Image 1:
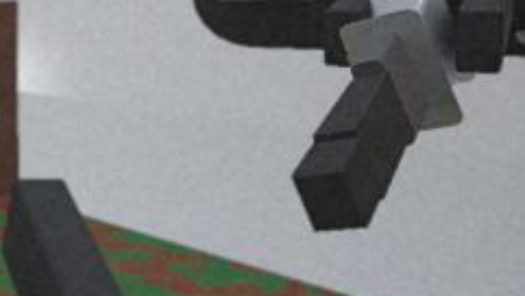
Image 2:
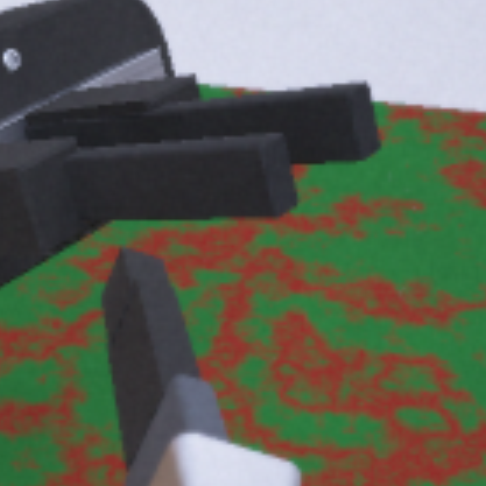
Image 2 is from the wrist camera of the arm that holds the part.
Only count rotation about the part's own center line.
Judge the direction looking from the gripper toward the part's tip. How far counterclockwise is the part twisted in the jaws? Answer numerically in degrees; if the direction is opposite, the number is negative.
-19
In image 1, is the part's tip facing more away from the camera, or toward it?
Toward
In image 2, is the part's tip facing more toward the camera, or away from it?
Away
